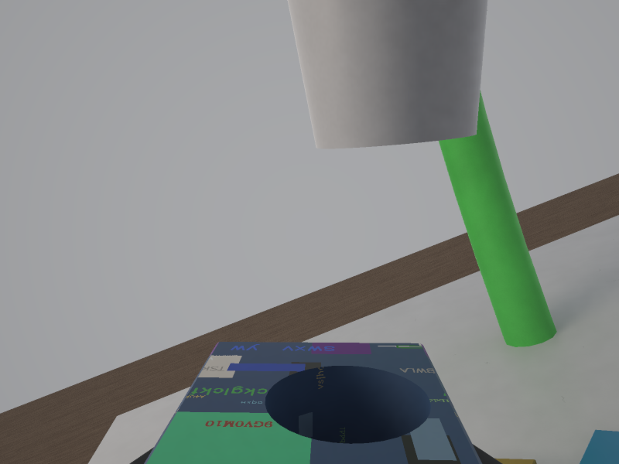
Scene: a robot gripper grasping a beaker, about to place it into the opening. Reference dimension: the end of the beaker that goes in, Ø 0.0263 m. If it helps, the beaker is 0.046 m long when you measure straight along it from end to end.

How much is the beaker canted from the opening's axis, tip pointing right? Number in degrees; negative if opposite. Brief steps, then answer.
Tip at x=394, y=140
20 mm back along its center line: x=387, y=14
If it were straight, that would be at x=396, y=15
The difference has a component of 9.7 px left
At about 6.29 px/mm, that's 9.7 / 6.29 = 1.5 mm
Its tail end leans asin(1.5 / 20) = 4° that way, so its tip points right
Answer: 4
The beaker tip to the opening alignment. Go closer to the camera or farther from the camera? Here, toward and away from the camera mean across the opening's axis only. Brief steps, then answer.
Tip at x=394, y=140, opening at x=347, y=398
Gap along the axis ≈ 45.7 mm
Pushed straight in, it lands at x=389, y=397
Its miss has a component of 3.2 px farther from the camera
Scale that way ≈ 2.56 px/mm
Offset = 3.2 / 2.56 = 1.2 mm
Answer: Closer
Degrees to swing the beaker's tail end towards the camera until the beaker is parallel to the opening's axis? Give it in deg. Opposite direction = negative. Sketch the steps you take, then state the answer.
Tip at x=394, y=140
20 mm back along its center line: x=387, y=14
If it were straight, that would be at x=396, y=15
The difference has a component of 2.6 px closer to the camera
At about 1.71 px/mm, that's 2.6 / 1.71 = 1.5 mm
Its tail end leans asin(1.5 / 20) = 4° that way, so its tip points farther from the camera
Answer: -4
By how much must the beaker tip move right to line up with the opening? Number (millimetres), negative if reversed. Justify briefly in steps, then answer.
Tip at x=394, y=140, opening at x=347, y=398
Gap along the axis ≈ 45.7 mm
Pushed straight in, it lands at x=389, y=397
Its miss has a component of 42.8 px right
Scale that way ≈ 5.59 px/mm
Offset = 42.8 / 5.59 = 7.7 mm
Answer: -7.7
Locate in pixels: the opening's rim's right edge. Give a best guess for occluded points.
x=430, y=402
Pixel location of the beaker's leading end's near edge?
x=398, y=144
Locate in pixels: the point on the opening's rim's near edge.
x=342, y=443
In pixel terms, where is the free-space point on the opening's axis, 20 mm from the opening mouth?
x=347, y=290
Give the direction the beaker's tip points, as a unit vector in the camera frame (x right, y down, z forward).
[0.09, 0.97, 0.21]
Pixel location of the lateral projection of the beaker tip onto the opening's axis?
x=348, y=140
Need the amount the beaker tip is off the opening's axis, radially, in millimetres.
7.8 mm
